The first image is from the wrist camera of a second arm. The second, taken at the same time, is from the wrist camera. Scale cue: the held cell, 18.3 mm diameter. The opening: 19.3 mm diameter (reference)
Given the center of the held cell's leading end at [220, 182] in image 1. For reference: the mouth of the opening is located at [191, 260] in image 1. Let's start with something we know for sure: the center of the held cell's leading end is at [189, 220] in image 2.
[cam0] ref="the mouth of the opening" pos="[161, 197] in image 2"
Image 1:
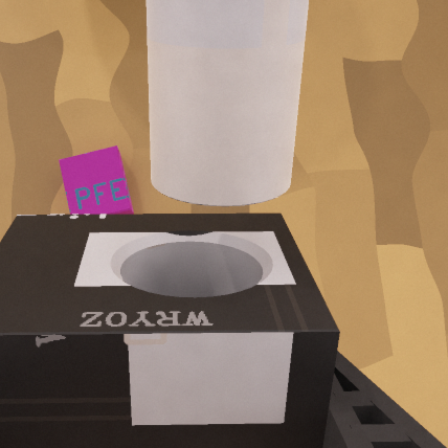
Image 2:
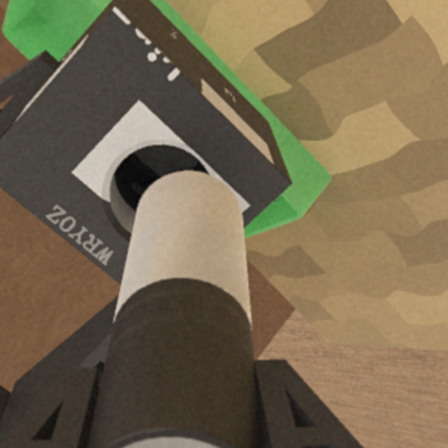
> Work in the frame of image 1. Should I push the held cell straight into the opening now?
No. Swing the held cell's back end 3 degrees to the far side, pivoting on its tip. Move the held cell 4 mm left and 3 mm to the near side. Then push it straight in.
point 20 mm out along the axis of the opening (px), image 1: [193, 106]
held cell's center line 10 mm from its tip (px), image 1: [223, 104]
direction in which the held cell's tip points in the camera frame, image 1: [0.00, 0.85, 0.53]
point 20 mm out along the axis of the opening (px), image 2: [159, 243]
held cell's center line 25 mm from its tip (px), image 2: [185, 293]
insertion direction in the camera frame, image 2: [-0.05, -0.50, 0.86]
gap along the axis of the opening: 10 mm
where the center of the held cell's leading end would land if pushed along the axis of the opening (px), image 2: [188, 199]
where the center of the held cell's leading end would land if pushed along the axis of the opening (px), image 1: [218, 250]
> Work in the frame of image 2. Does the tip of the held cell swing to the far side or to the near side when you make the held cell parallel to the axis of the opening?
far side
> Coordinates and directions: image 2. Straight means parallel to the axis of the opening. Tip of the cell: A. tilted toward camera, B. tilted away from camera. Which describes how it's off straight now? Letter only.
A
